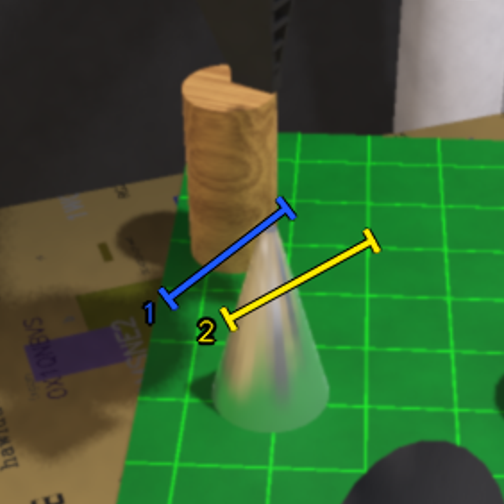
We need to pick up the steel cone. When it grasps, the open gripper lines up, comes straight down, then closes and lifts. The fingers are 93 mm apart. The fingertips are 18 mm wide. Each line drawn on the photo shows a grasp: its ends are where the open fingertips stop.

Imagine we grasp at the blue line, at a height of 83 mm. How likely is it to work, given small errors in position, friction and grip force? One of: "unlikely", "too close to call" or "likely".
unlikely
